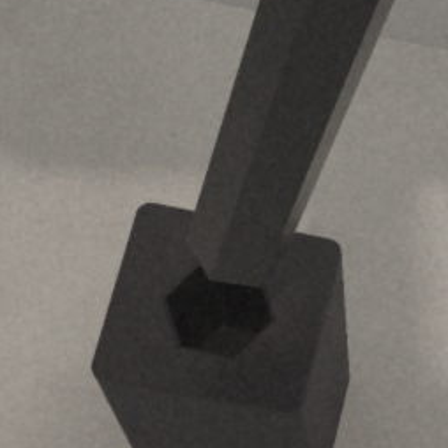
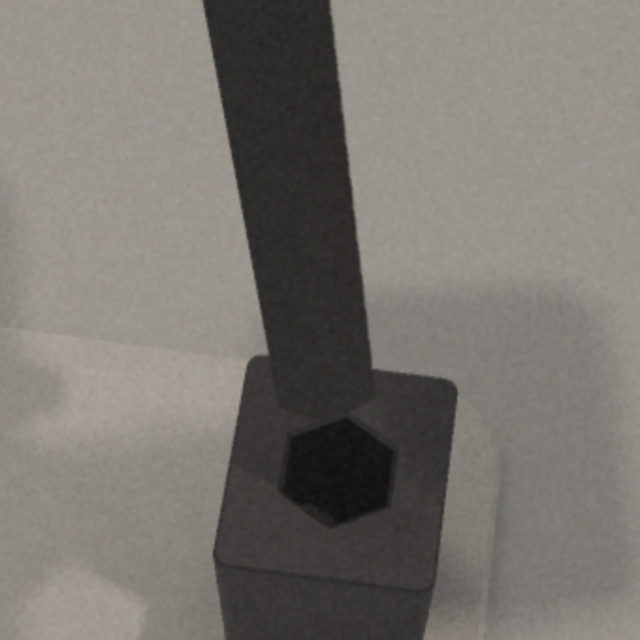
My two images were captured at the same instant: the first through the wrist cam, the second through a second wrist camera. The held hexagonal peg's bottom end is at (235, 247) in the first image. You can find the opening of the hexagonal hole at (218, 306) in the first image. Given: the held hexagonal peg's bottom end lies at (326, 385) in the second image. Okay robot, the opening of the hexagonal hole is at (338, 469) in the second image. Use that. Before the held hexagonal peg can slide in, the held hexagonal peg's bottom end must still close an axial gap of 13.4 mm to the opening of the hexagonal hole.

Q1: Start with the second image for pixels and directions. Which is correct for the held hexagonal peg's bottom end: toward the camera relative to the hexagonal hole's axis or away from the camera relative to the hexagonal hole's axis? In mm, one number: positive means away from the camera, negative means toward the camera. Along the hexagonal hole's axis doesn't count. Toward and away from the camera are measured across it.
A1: +3
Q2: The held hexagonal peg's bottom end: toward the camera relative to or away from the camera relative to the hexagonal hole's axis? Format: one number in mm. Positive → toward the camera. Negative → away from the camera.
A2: -3
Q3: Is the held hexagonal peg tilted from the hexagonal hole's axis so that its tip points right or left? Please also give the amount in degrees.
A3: 7 degrees right
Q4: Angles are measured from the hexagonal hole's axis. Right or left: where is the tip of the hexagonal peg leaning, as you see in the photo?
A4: right
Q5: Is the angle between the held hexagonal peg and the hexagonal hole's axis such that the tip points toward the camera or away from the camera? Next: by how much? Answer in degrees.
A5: 15 degrees toward
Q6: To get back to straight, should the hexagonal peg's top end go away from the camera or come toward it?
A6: Toward
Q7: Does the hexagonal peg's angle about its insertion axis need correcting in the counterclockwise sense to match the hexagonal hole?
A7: No.
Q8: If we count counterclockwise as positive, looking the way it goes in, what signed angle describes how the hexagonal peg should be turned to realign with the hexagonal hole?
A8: -11°
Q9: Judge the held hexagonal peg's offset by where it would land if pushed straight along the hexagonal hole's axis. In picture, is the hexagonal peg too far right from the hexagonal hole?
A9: No
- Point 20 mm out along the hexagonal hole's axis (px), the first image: (198, 231)
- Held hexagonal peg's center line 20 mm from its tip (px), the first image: (273, 146)
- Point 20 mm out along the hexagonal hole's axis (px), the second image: (342, 383)
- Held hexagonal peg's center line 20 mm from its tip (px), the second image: (303, 235)
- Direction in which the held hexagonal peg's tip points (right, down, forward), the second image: [0.07, 0.64, 0.77]
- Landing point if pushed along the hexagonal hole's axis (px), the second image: (324, 441)
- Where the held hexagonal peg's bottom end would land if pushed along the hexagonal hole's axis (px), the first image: (246, 297)
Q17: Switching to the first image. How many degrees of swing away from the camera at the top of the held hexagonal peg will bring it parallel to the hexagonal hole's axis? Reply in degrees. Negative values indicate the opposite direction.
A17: -1
